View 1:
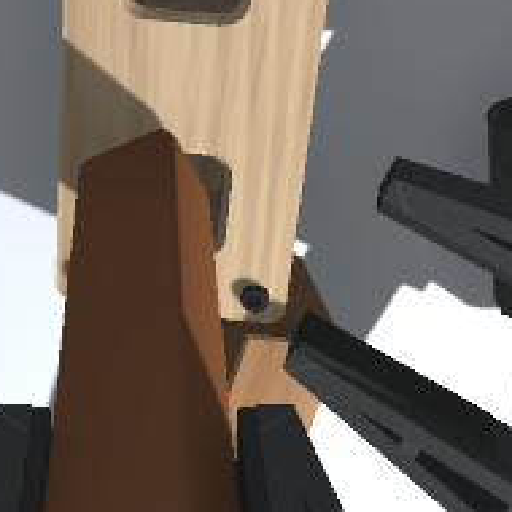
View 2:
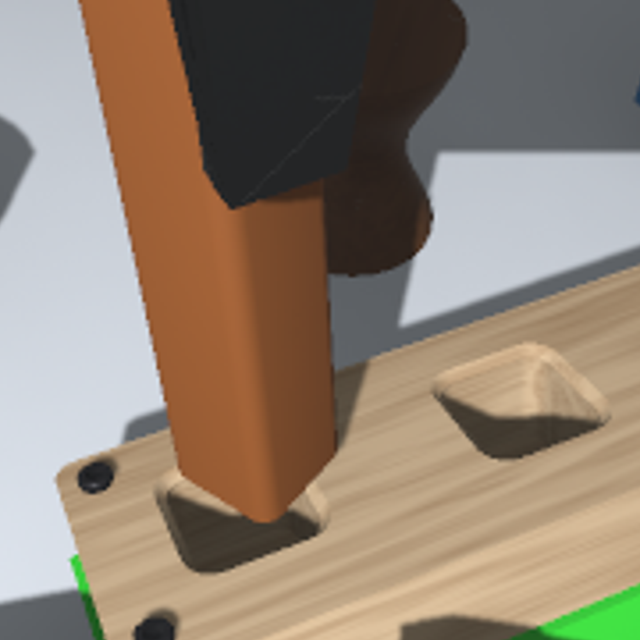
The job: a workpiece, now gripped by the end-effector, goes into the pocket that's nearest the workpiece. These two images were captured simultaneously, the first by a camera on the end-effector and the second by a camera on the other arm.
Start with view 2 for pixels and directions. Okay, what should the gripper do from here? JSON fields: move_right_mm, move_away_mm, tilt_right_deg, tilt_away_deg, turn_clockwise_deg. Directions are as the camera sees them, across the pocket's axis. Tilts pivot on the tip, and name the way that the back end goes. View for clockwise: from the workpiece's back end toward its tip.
{"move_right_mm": -3.5, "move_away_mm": -4.7, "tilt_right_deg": -1, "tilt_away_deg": 6, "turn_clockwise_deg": 30}
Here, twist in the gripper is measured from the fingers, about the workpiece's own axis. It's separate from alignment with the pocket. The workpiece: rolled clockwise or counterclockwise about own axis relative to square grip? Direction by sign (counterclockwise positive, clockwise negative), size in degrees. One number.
26
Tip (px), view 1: (144, 185)
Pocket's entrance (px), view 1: (166, 201)
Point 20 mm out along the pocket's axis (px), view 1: (154, 272)
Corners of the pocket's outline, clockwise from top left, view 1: (116, 149), (225, 161), (215, 252), (111, 240)
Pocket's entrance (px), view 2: (240, 501)
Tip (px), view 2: (258, 457)
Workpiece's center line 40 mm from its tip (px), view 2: (228, 232)
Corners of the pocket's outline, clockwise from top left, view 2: (158, 480), (277, 438), (327, 523), (198, 572)
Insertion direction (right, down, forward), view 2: [0.12, 0.80, 0.59]
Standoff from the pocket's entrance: 2.9 mm
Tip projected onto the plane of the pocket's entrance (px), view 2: (260, 472)
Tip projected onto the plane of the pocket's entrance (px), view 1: (146, 176)
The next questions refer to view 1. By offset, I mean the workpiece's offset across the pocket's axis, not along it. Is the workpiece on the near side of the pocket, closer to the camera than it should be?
Yes
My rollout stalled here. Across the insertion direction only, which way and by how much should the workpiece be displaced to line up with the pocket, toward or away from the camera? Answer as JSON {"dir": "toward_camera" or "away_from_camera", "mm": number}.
{"dir": "away_from_camera", "mm": 4.1}
